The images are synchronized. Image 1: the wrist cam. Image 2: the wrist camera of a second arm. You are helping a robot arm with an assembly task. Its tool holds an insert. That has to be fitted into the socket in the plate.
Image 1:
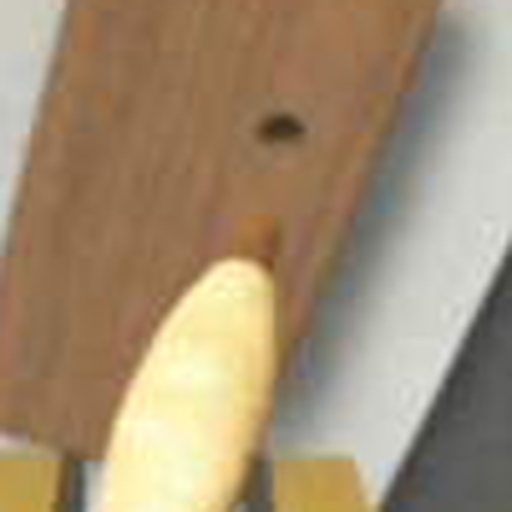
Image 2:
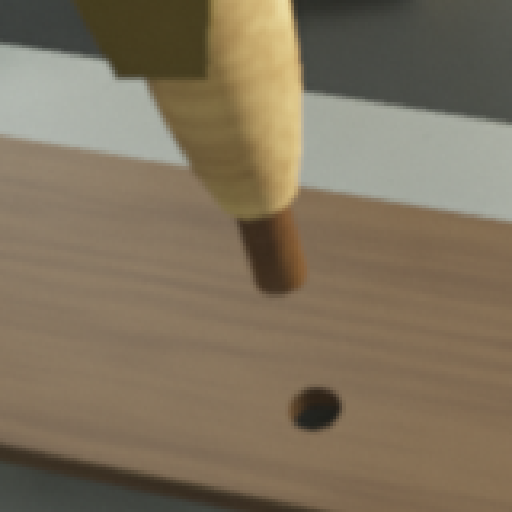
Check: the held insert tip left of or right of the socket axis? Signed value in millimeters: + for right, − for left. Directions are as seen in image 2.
-0.4
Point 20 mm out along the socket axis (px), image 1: (272, 238)
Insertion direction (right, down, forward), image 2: [0.07, 0.60, 0.80]
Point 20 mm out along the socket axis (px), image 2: (284, 268)
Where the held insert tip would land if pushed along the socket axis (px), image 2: (308, 398)
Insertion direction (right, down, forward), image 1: [0.09, -0.59, 0.80]
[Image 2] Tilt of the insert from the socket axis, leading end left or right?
Right
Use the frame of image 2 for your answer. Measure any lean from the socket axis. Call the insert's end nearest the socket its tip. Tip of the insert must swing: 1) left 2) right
1
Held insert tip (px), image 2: (281, 278)
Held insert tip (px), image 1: (261, 228)
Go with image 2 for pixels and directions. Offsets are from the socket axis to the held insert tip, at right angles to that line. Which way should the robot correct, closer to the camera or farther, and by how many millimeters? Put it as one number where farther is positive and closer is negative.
-1.3 mm
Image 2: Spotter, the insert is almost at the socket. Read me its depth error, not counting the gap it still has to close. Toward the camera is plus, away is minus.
-1.3 mm
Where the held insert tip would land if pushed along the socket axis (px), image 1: (270, 139)
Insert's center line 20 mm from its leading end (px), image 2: (227, 88)
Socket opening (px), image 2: (315, 409)
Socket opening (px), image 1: (281, 134)
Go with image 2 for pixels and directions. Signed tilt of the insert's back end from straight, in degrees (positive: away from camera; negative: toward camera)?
+10°
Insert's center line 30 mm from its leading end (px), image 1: (187, 441)
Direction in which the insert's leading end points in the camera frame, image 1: [0.24, -0.64, 0.73]
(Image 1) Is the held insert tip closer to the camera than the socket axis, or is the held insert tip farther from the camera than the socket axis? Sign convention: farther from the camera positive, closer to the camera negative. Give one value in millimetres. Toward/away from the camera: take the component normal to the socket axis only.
0.8
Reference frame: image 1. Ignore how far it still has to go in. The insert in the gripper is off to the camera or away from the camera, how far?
Away from the camera, 0.8 mm.
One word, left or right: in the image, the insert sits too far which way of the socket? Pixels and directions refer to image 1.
left
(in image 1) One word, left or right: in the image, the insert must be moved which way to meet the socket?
right
